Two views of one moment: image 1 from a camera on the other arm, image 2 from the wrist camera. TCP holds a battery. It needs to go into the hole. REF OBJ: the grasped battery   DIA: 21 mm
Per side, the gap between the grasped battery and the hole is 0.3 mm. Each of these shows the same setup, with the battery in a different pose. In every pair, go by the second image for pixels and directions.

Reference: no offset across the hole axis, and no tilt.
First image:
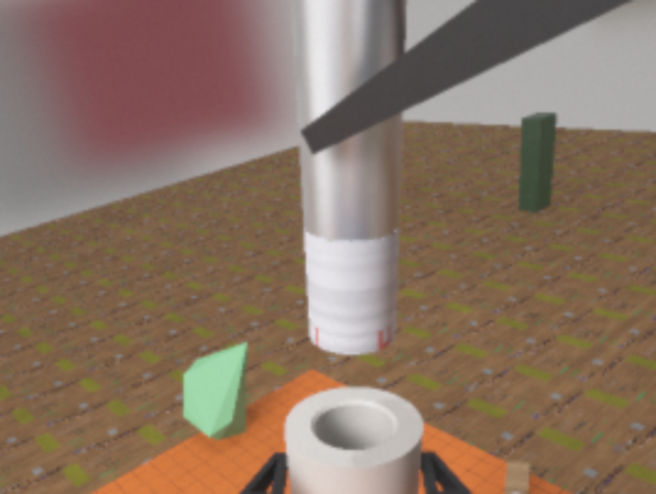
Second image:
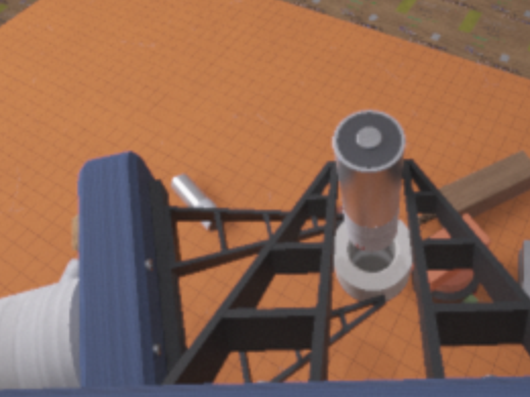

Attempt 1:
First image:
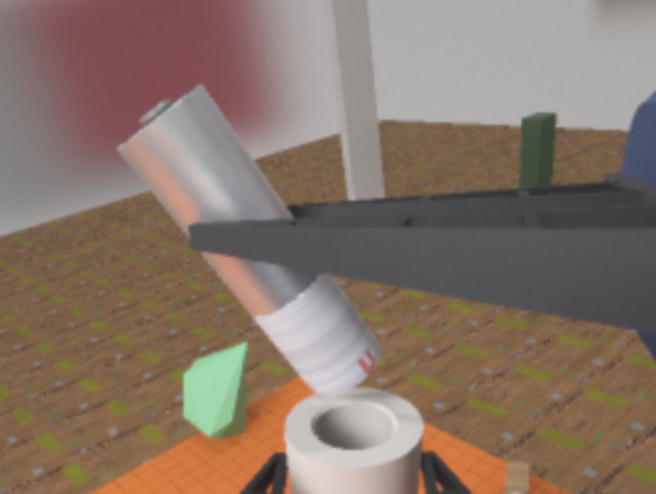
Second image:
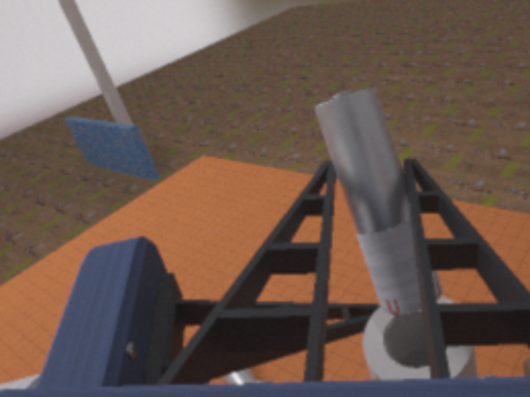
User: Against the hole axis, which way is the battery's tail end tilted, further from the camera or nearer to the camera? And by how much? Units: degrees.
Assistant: 31 degrees further

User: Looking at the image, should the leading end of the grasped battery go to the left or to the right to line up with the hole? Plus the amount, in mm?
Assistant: 1 mm left

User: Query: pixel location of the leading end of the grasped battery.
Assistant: (412, 300)

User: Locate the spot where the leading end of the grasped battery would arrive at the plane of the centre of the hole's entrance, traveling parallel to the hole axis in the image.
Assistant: (419, 331)

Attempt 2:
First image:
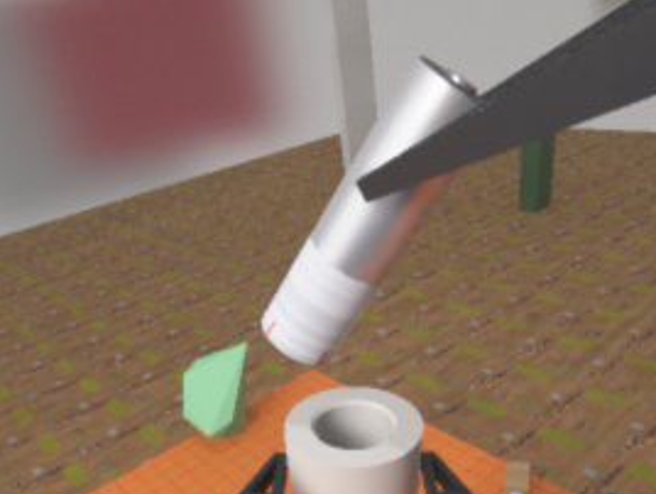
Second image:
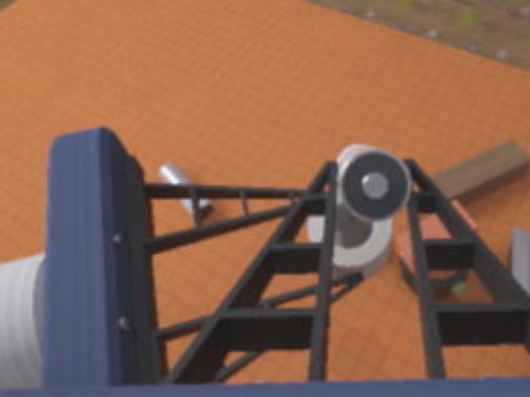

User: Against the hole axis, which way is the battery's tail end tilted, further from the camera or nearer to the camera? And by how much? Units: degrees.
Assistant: 32 degrees nearer

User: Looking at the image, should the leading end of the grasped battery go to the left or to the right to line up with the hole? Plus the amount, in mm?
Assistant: 7 mm left

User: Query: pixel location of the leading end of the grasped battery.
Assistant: (360, 168)

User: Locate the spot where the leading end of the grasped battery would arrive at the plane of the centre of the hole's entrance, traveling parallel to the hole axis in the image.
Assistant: (361, 189)

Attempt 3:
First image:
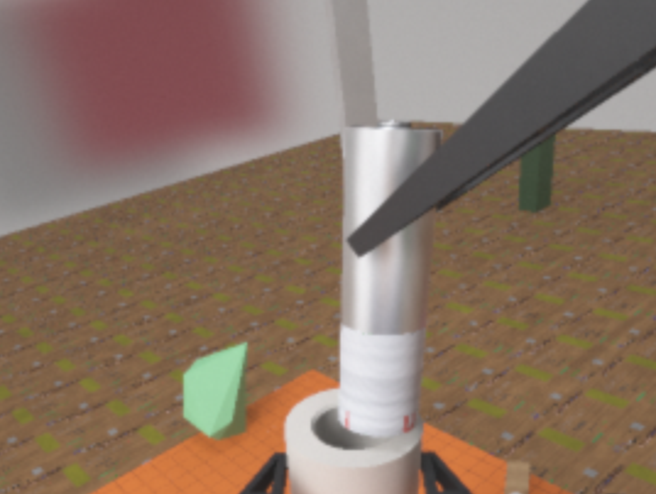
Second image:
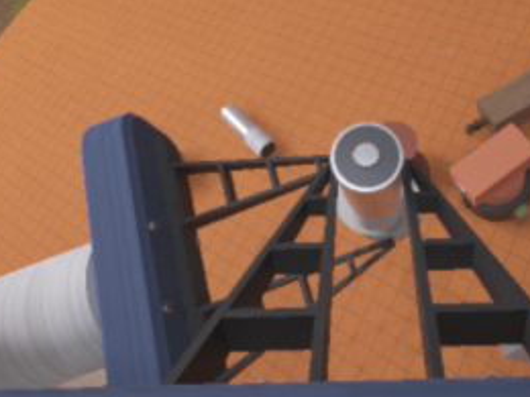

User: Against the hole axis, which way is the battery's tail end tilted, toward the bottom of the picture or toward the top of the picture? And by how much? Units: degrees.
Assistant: 1 degree up

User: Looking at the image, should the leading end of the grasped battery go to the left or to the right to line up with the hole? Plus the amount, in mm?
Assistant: 1 mm left

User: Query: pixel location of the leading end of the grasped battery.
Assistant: (376, 205)

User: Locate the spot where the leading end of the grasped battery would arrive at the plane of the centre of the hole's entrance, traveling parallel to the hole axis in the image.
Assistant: (377, 207)

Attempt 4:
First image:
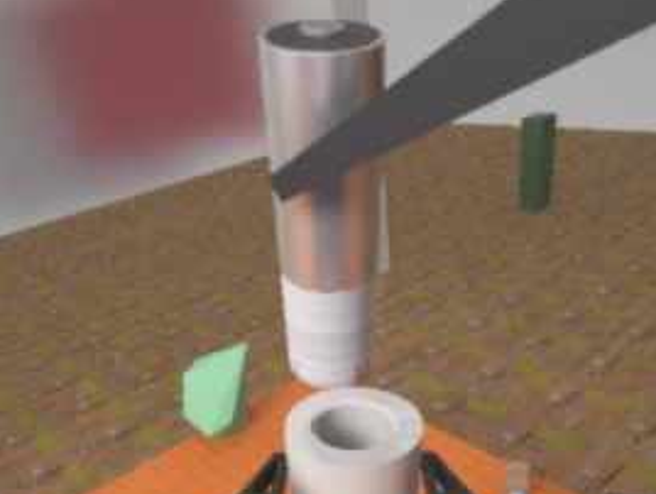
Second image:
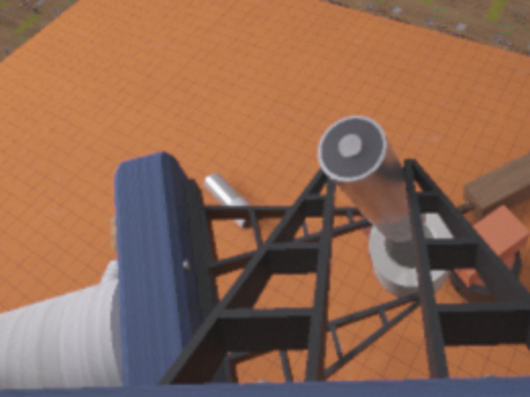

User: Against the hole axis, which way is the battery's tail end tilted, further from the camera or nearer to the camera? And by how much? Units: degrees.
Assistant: 4 degrees nearer

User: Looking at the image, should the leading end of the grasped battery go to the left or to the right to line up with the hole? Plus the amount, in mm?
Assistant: 4 mm right

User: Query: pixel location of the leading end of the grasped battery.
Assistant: (400, 217)

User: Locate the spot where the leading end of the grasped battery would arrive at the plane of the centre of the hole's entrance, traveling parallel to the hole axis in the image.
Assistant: (402, 234)
